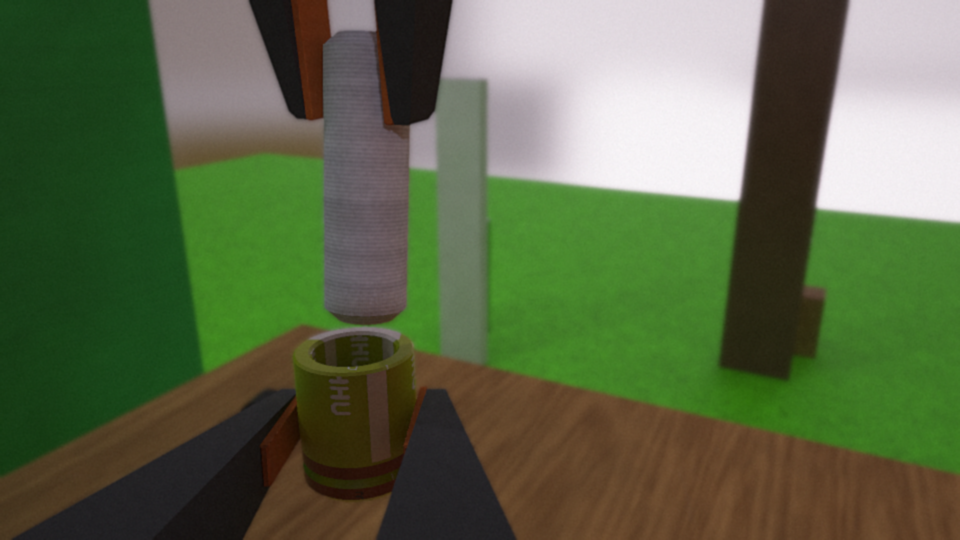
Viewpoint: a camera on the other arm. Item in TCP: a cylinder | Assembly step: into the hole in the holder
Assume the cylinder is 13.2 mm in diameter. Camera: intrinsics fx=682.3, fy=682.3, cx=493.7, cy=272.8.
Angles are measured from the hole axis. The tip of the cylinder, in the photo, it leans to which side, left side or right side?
left

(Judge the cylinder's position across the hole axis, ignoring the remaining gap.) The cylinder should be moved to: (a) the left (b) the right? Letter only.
a

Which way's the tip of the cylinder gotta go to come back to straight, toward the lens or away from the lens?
Away
